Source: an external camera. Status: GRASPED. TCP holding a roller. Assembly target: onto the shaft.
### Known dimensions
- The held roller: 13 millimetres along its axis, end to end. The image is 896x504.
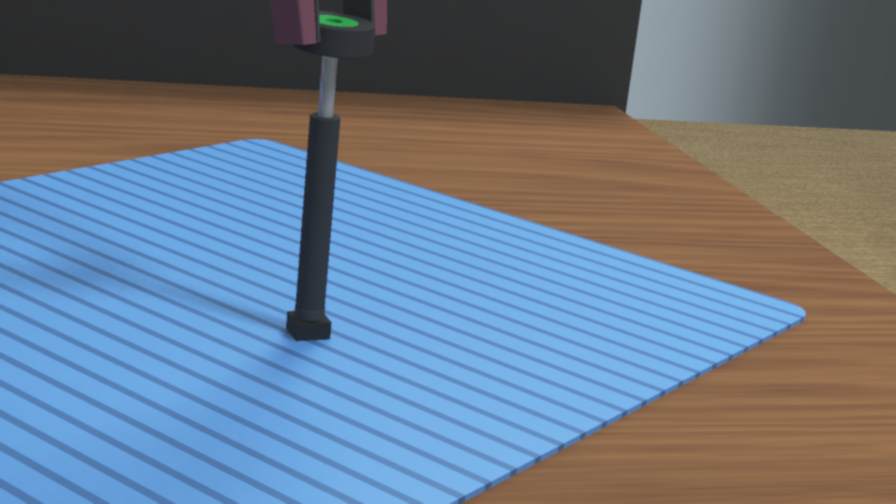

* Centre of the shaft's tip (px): (329,57)
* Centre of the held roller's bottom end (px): (330,48)
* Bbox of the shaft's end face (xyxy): [322, 55, 337, 58]
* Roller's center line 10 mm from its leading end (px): (333,26)
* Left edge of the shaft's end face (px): (322,56)
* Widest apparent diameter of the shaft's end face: 15 px
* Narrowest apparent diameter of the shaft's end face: 3 px
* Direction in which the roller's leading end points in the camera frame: [-0.15, 0.93, 0.34]
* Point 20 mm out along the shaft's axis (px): (333,14)
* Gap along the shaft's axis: 6.1 mm
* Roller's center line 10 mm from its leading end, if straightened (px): (332,26)
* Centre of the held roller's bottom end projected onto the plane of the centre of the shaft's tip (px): (329,61)
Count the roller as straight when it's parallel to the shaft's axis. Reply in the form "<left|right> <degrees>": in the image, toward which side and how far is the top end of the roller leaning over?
right 2
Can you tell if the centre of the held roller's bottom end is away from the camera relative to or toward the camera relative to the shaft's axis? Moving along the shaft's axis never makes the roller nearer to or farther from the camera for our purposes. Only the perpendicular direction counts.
Toward
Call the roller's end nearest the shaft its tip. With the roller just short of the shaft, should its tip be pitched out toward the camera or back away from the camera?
Out toward the camera
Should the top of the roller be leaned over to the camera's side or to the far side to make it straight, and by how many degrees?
To the far side, 2 degrees.
